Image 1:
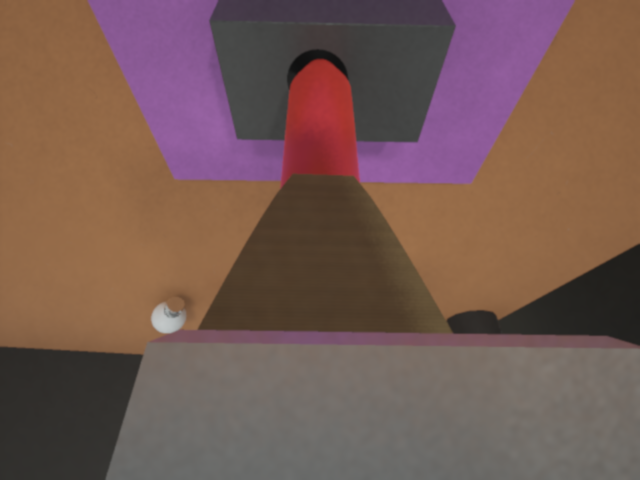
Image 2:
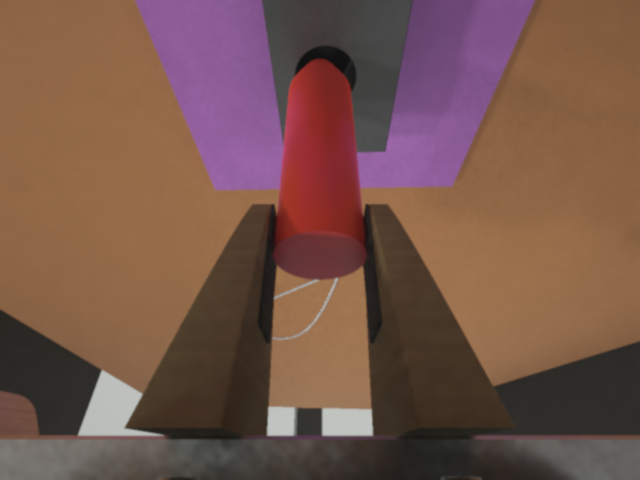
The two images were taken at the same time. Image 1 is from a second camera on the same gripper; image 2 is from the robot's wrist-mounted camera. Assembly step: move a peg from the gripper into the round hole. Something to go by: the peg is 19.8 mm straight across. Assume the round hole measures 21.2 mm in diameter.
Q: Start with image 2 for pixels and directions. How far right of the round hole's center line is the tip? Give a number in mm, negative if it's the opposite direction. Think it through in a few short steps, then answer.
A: Tip at (319, 76), round hole at (325, 78)
Gap along the axis ≈ 0.2 mm
Pushed straight in, it lands at (319, 75)
Its miss has a component of 5.5 px left
Scale that way ≈ 2.93 px/mm
Offset = 5.5 / 2.93 = 1.9 mm
=> -1.9

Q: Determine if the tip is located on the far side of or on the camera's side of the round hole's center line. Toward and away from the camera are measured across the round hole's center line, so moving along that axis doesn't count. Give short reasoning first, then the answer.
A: Image 2: tip at (319, 76), round hole at (325, 78)
Image 1: tip at (320, 76), round hole at (317, 81)
Let g be the gap along the axis, d the offset away from image 2's camera, and s the offset to the right in image 2
s ≈ -1.9 mm
In image 2 it looks -0.7 mm out along the axis: 0.48 g + 0.88 d + 0.01 s = -0.7
In image 1 it looks 0.9 mm across the axis (right is positive): -1.0 d - 0.02 s = 0.9
Solving: g = 0.2 mm, d = -0.9 mm
=> camera's side
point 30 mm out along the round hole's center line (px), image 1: (317, 136)
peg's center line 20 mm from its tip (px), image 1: (320, 111)
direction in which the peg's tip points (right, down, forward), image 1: [0.00, -0.82, 0.57]
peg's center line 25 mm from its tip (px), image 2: (319, 121)
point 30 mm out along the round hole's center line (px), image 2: (326, 134)
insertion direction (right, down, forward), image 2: [0.00, -0.82, 0.57]
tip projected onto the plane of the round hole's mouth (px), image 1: (320, 76)

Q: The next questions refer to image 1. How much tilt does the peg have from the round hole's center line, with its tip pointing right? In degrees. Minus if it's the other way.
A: 0
